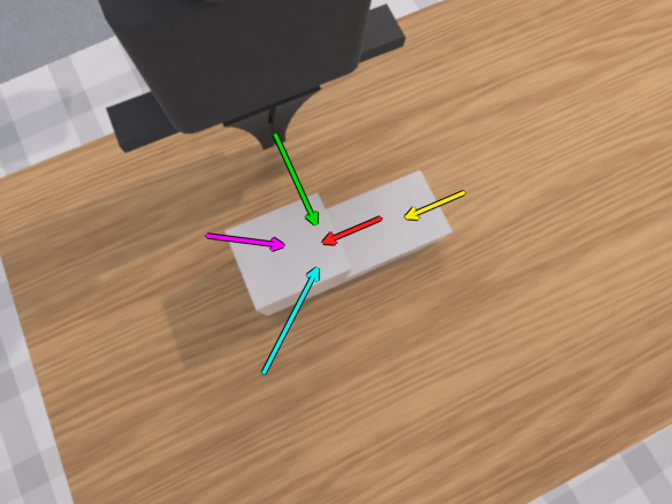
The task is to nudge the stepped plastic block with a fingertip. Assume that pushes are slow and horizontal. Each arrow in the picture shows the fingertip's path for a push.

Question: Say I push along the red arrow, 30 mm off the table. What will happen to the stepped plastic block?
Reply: It slides along with almost no turn.
